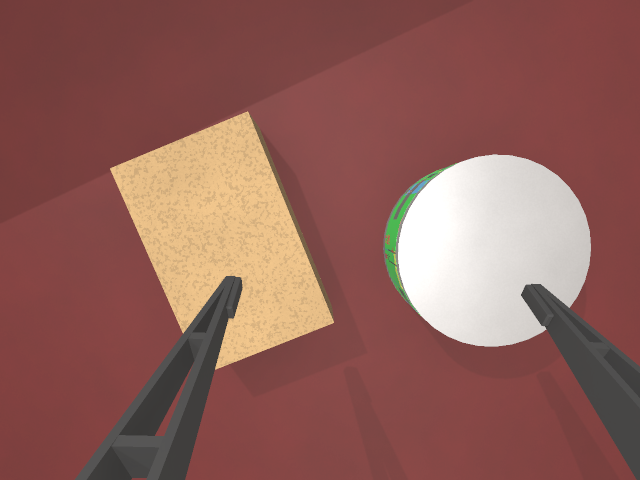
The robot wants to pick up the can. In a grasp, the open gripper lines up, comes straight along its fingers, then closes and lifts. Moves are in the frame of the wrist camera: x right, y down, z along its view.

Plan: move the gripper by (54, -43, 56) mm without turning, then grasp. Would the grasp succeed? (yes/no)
yes
